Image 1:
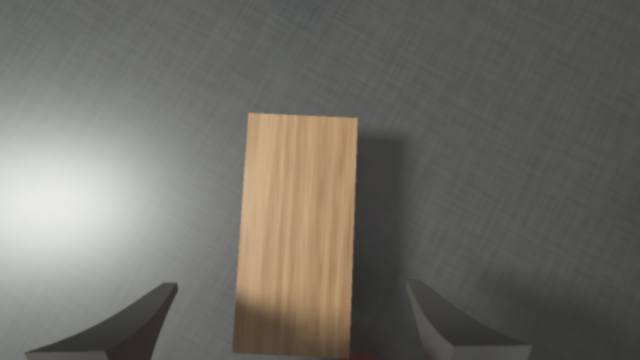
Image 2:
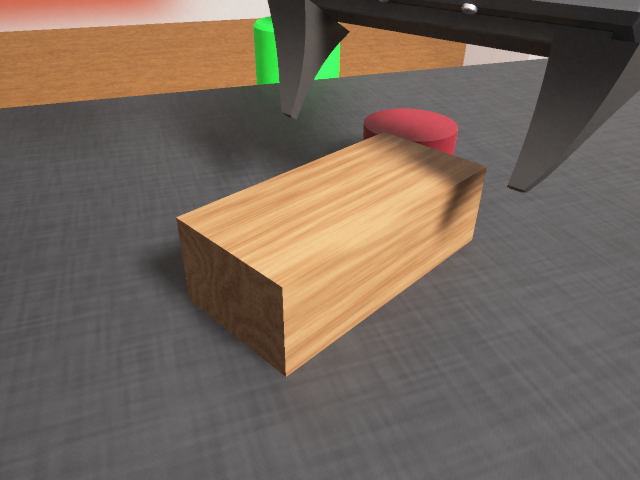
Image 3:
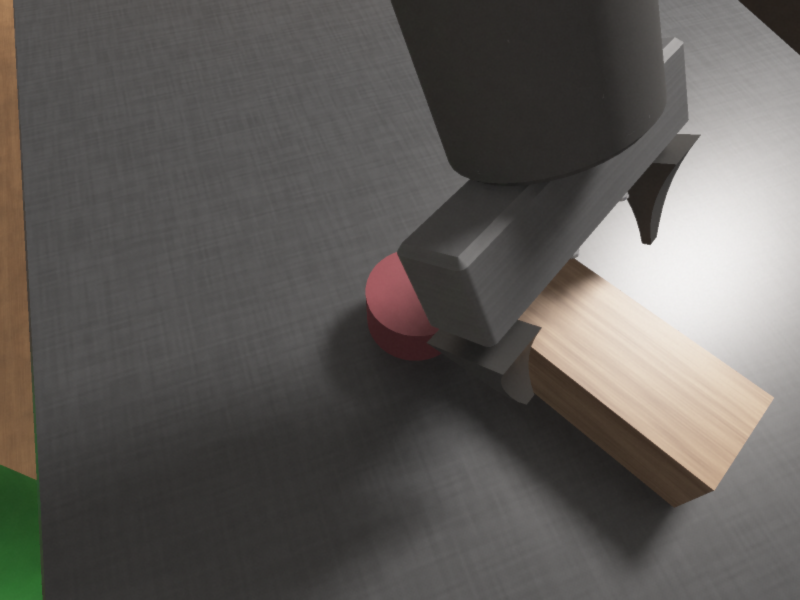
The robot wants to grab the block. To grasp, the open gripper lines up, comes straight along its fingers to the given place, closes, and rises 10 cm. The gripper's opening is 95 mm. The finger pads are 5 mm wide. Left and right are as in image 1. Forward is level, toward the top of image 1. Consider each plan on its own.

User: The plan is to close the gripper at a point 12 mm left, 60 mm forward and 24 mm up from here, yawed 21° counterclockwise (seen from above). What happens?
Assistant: The fingers miss it, and close on air.

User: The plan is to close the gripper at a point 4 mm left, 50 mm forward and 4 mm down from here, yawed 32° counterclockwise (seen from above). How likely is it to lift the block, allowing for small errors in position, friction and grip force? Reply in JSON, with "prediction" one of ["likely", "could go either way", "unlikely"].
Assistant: {"prediction": "unlikely"}

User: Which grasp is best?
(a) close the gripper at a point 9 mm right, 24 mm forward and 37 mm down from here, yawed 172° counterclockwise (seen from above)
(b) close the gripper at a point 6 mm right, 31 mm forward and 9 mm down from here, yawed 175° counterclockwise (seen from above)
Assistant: (a)

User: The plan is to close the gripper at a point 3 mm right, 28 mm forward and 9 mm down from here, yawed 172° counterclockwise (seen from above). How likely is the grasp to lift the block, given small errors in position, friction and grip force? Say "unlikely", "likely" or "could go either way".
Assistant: could go either way
